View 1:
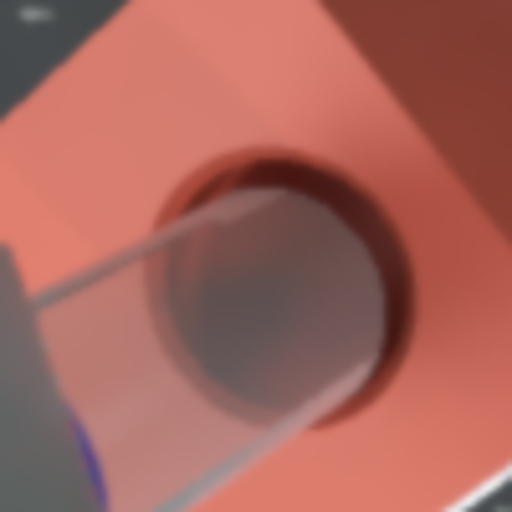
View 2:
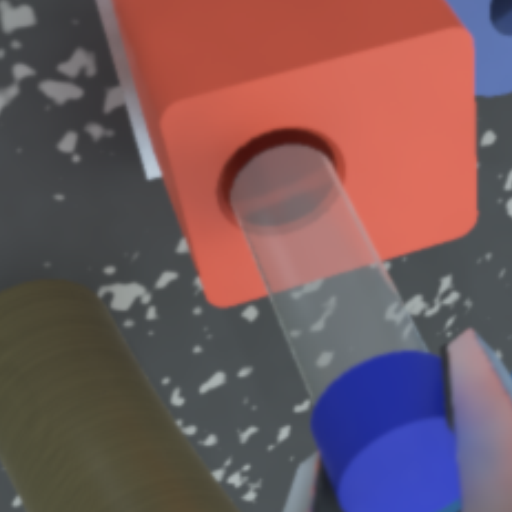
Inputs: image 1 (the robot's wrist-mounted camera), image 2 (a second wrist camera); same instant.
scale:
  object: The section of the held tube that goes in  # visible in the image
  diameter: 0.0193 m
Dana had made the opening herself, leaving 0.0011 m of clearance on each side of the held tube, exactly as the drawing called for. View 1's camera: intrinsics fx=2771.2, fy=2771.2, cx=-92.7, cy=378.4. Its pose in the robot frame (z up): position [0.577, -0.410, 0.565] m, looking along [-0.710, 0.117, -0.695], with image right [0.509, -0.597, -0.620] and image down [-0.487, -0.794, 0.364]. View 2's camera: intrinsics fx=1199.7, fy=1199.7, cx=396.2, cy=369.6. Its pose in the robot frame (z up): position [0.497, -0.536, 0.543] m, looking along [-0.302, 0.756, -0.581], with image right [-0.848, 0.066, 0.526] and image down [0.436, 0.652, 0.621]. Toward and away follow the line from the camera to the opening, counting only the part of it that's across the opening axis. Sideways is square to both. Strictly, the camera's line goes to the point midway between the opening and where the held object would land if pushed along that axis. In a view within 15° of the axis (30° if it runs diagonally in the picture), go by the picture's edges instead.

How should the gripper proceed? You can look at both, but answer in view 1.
It's lined up and straight, so push it straight in.
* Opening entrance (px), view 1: (276, 290)
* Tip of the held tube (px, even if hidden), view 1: (277, 301)
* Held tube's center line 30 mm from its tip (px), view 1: (116, 398)
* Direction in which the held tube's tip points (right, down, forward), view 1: [0.50, -0.26, 0.83]
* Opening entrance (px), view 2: (282, 183)
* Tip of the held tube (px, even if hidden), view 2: (282, 187)
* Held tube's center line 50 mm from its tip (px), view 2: (373, 383)
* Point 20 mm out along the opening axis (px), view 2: (315, 253)
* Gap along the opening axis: 2.1 mm
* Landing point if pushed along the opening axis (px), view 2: (279, 180)
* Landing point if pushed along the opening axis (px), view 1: (286, 295)
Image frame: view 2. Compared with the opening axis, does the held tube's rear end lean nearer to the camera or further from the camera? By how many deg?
0°
